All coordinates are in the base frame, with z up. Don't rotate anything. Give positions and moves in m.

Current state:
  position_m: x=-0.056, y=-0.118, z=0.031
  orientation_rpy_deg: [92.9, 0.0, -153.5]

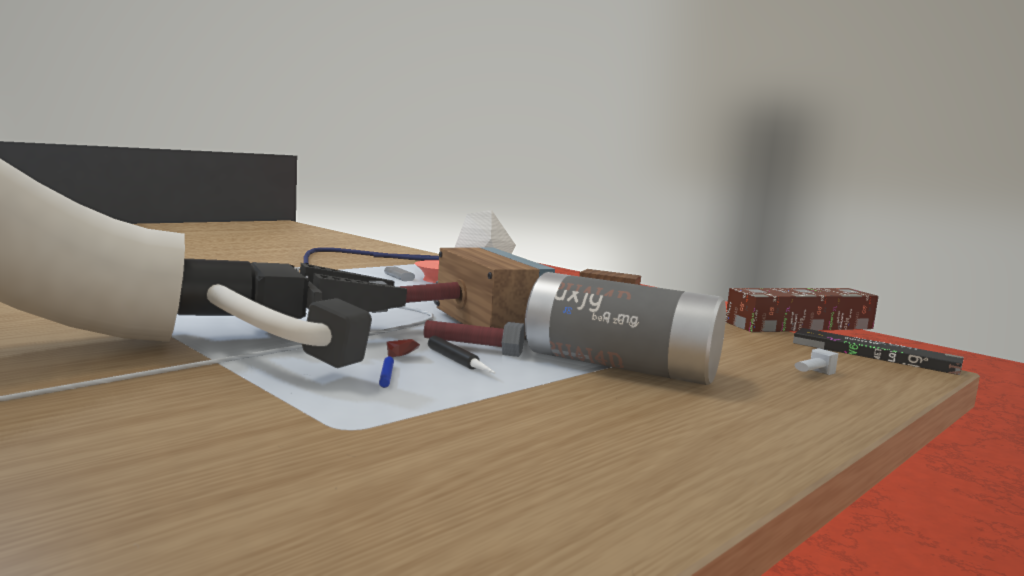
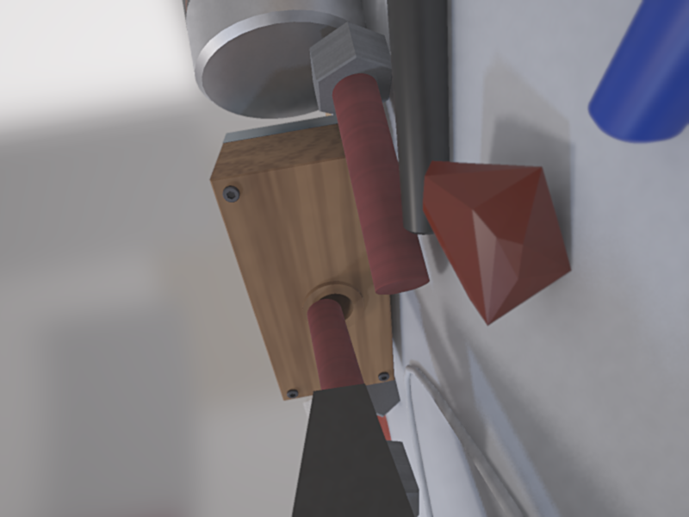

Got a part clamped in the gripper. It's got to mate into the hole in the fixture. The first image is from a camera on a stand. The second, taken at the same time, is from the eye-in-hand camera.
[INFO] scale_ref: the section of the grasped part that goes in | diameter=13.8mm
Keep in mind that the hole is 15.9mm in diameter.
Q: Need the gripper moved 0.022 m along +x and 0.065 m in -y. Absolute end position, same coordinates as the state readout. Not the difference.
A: x=-0.034, y=-0.183, z=0.031
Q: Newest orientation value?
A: [92.9, 0.0, -153.5]
